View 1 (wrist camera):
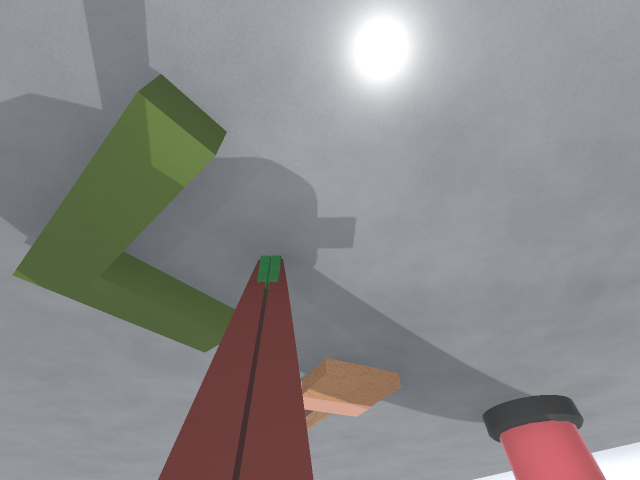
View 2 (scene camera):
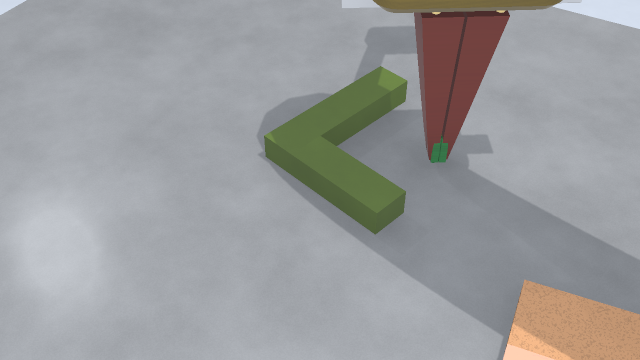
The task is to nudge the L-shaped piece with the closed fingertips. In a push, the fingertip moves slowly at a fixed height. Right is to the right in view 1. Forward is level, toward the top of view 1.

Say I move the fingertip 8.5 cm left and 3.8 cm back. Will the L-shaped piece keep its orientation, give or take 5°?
No.

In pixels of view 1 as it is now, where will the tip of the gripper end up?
(132, 313)
